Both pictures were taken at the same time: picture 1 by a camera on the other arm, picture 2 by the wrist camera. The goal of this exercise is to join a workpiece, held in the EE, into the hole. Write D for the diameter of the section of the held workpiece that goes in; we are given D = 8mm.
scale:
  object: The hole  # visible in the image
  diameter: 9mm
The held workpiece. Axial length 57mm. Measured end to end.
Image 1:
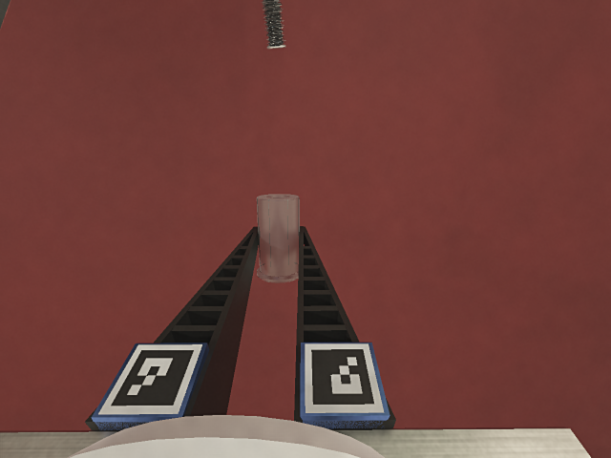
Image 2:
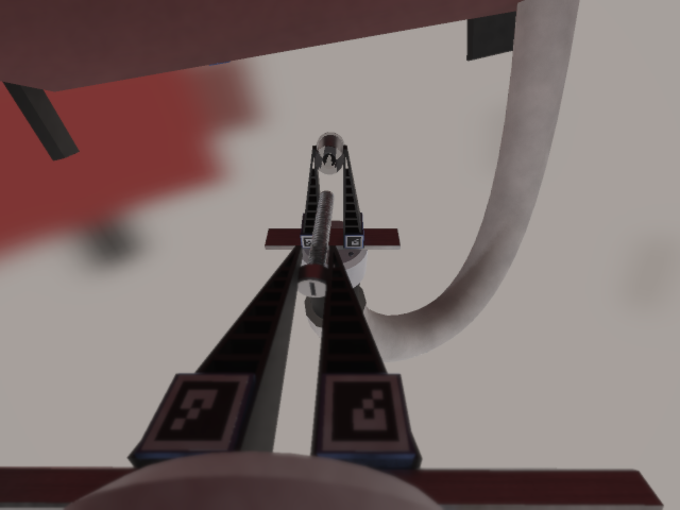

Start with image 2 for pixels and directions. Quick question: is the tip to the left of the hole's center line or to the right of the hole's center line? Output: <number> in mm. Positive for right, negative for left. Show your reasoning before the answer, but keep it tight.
Tip at (327, 195), hole at (329, 160)
Gap along the axis ≈ 60.4 mm
Pushed straight in, it lands at (330, 163)
Its miss has a component of 1.9 px right
Scale that way ≈ 1.46 px/mm
Offset = 1.9 / 1.46 = 1.3 mm
So: 1.3
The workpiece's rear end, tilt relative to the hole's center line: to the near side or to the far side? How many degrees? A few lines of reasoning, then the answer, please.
If it were straight, the workpiece would be seen about 22° from end-on
It's seen about 42° from end-on
Its rear end leans 42 - 22 = 20° to the far side, so its tip points to the near side
So: Far side, 20°
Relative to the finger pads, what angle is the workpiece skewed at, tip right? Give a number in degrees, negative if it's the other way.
4
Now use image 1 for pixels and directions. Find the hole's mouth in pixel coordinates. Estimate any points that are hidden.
(278, 196)
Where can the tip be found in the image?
(276, 48)
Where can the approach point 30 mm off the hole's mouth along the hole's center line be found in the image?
(276, 128)
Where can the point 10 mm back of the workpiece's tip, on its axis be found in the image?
(273, 17)
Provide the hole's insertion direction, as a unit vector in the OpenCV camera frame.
[0.00, 0.97, 0.26]
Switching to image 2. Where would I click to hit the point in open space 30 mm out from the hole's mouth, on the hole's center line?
(327, 174)
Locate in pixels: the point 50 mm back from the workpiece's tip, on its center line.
(314, 275)
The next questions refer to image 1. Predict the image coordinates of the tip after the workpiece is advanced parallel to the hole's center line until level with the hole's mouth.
(280, 197)
